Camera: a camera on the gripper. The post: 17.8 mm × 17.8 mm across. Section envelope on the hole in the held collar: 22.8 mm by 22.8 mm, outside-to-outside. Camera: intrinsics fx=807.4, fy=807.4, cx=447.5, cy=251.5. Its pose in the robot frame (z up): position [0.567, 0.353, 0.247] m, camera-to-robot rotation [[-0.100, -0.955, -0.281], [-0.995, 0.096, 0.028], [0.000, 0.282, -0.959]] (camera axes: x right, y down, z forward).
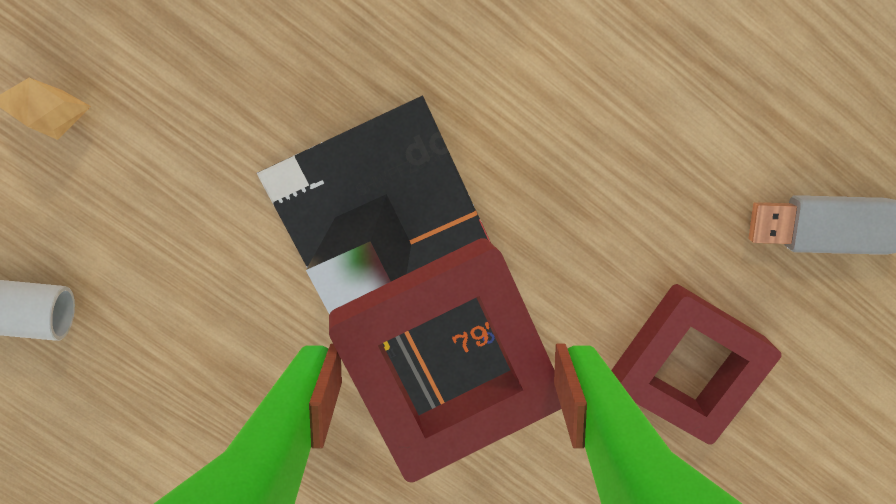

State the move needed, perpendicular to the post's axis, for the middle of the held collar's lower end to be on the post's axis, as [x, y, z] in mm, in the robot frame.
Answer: [7.9, 21.7, 0.0]
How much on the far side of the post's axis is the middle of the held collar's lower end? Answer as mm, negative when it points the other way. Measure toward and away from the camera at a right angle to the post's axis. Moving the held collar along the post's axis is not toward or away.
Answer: 1.7
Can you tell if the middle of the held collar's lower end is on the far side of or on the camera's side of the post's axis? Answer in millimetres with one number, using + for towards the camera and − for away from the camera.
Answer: -1.7
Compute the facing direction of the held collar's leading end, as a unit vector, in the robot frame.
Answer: [-0.07, 0.15, -0.99]
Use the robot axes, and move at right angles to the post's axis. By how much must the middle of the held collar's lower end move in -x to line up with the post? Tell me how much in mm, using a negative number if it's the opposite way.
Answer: -7.9
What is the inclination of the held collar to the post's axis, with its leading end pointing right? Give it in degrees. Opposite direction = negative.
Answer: -7
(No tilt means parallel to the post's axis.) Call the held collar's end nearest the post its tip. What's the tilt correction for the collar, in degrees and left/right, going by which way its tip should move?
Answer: 7° right
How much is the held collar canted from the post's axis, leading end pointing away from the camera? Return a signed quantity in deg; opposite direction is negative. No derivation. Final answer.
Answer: 6
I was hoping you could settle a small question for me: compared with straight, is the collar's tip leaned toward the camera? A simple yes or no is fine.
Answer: No
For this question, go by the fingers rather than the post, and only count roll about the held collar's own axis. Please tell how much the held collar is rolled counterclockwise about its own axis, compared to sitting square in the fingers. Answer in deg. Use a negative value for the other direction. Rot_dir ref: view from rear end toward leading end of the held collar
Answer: 25
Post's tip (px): [354, 287]
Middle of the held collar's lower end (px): [443, 349]
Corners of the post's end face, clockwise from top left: [305, 270], [370, 241], [401, 303], [338, 331]
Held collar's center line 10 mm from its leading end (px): [450, 364]
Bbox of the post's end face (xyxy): [305, 241, 401, 331]
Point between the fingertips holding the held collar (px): [447, 363]
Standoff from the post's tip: 25.6 mm
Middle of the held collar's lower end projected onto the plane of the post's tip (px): [444, 308]
